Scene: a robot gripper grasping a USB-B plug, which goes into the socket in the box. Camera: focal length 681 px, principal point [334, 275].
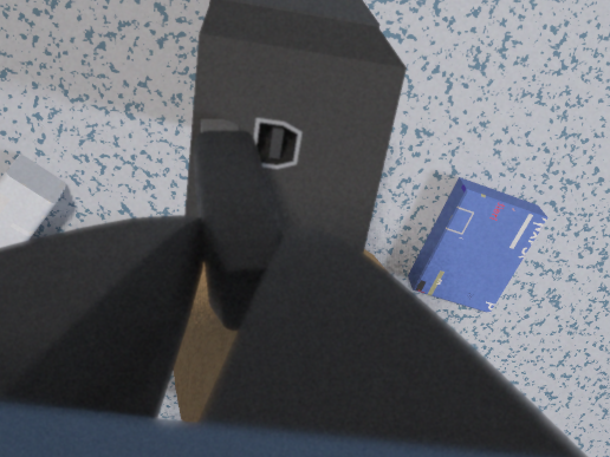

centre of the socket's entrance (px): [276, 145]
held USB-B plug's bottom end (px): [219, 137]

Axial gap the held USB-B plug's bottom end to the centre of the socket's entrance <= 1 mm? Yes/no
yes
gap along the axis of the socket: 1 mm
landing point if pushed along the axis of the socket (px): [219, 135]

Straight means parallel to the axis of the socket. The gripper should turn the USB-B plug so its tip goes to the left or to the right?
So the tip goes to the right.

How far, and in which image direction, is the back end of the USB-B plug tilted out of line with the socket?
7.9° to the right

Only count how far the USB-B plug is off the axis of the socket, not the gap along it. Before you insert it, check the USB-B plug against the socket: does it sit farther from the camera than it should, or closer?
Closer

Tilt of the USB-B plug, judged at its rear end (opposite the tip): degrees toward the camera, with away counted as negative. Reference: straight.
-5.0°

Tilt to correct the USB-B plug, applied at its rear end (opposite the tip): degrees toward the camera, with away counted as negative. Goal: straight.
5.0°

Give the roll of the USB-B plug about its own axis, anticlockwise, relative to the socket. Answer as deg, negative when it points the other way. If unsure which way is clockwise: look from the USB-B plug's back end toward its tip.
+6.0
